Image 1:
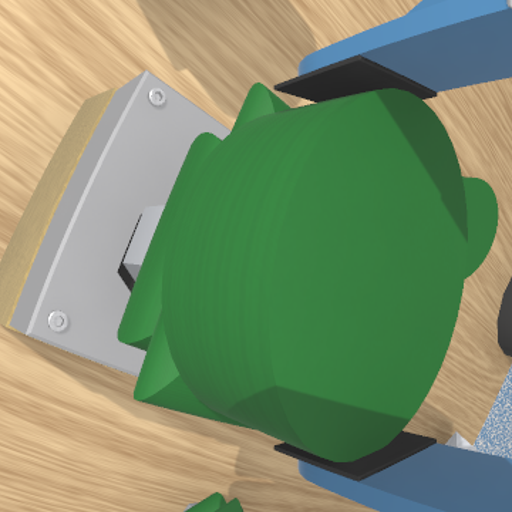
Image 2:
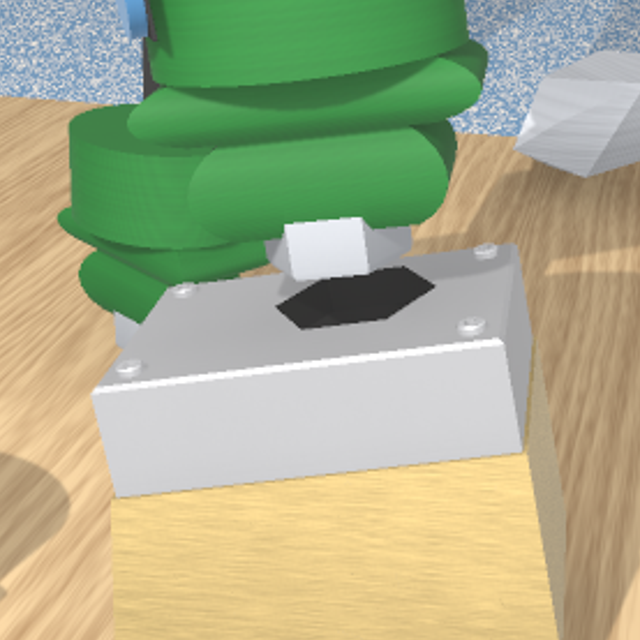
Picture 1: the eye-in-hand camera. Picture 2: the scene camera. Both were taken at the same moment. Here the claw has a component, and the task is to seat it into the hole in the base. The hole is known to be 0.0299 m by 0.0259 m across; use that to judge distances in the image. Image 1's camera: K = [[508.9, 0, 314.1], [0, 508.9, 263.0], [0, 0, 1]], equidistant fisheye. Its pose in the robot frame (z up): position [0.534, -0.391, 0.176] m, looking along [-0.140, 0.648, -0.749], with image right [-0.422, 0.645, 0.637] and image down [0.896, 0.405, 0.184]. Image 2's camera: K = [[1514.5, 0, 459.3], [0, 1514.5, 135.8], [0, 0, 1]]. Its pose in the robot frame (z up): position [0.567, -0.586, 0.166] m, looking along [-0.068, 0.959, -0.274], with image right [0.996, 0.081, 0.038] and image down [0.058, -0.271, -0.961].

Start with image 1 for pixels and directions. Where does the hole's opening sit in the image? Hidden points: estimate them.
(172, 265)
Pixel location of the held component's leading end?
(172, 254)
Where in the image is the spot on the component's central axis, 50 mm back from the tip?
(342, 267)
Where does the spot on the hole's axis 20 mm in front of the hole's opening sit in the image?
(217, 265)
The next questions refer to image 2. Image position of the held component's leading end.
(340, 257)
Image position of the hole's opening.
(355, 296)
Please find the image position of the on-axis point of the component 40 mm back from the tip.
(307, 32)
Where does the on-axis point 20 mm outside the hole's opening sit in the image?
(334, 191)
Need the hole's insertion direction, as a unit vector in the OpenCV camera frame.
[0.16, 0.95, 0.25]
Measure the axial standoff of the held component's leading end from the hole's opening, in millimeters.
9.7 mm
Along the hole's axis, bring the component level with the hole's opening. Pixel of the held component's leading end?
(350, 309)
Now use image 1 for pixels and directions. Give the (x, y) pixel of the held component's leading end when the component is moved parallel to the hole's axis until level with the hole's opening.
(152, 255)
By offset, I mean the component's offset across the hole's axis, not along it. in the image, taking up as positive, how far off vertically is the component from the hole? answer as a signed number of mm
+2.4 mm
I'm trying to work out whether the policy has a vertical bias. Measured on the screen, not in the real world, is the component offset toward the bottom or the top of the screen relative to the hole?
Top
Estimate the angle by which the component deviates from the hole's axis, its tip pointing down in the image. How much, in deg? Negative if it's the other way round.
-3
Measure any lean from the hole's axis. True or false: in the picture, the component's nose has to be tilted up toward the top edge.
False
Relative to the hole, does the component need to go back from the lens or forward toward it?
Back from the lens, 5.4 mm.
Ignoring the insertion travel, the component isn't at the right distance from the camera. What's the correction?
Move it farther from the camera.
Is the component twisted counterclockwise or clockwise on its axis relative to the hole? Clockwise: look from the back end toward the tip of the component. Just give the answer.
counterclockwise
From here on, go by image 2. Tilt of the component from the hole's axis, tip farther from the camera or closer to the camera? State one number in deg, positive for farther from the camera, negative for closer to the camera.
-1
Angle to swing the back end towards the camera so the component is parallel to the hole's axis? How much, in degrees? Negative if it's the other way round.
1
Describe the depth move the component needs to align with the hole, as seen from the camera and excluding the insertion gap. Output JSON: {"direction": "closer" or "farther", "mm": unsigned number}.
{"direction": "farther", "mm": 5.8}
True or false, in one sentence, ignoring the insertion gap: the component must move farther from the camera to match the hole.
True, it must move farther from the camera.
